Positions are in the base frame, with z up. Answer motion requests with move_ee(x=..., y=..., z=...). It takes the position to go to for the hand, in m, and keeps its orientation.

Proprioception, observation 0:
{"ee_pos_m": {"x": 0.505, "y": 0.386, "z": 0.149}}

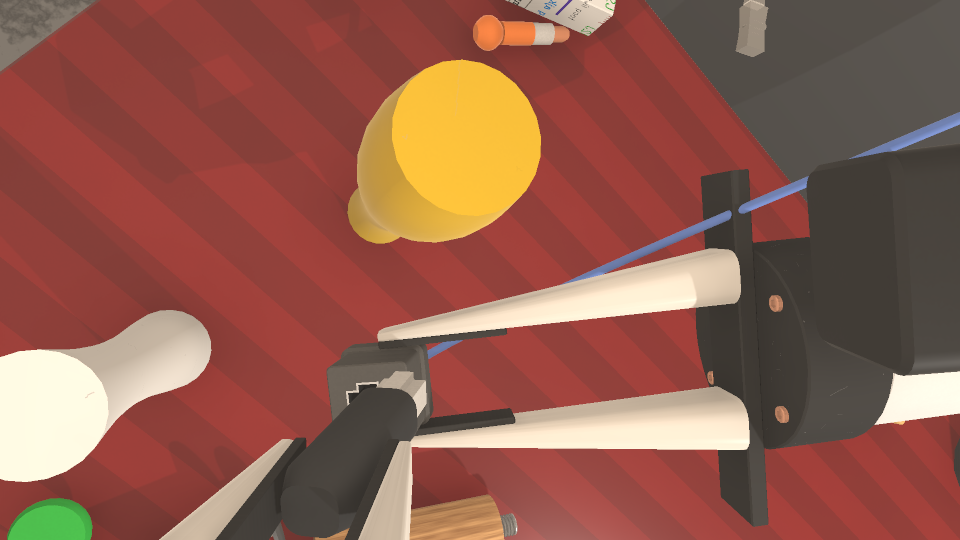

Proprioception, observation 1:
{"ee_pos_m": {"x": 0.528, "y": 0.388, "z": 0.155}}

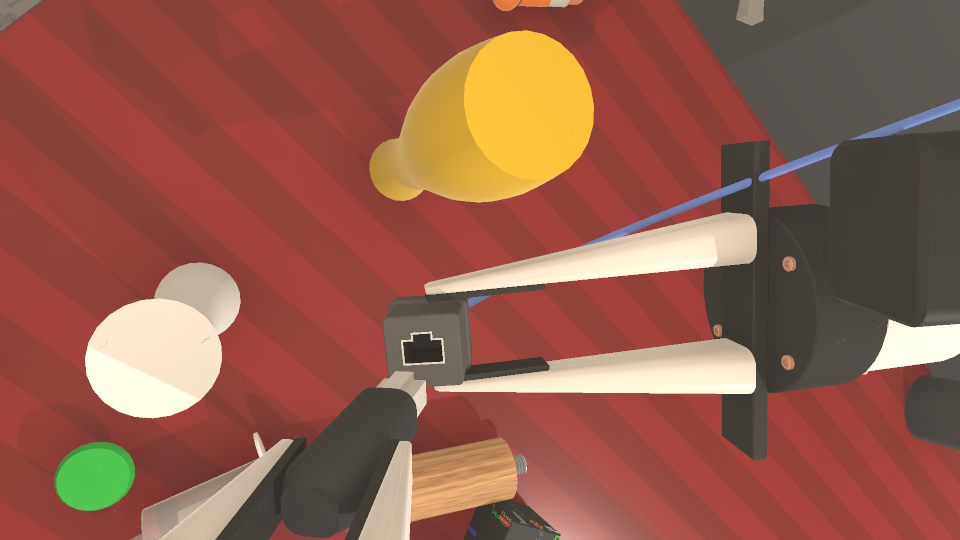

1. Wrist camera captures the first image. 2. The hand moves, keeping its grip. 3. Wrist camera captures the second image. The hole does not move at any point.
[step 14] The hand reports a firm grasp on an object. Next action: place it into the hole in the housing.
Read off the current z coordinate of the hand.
0.155 m
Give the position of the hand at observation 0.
{"x": 0.505, "y": 0.386, "z": 0.149}
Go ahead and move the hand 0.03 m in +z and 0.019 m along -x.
move_ee(x=0.509, y=0.388, z=0.185)
